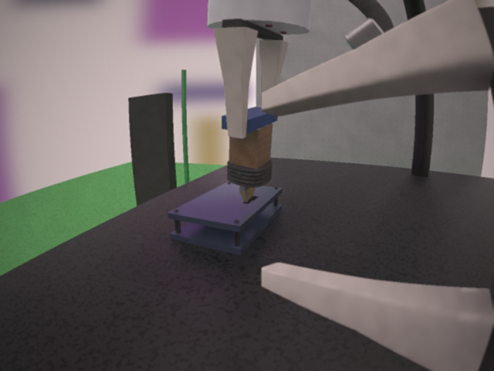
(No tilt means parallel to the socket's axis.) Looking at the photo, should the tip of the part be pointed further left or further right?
It should be pointed further right.
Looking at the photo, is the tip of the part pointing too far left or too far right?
It's pointing too far left.
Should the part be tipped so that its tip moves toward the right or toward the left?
Its tip should move toward the right.
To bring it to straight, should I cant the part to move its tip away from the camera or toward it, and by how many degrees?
Tip toward the camera, 10.9°
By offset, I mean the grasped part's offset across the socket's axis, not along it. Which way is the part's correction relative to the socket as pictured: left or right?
Right
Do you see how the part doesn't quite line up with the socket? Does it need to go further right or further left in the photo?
It needs to go further right.
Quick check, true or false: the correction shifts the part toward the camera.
False
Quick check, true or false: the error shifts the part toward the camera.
True
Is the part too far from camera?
No
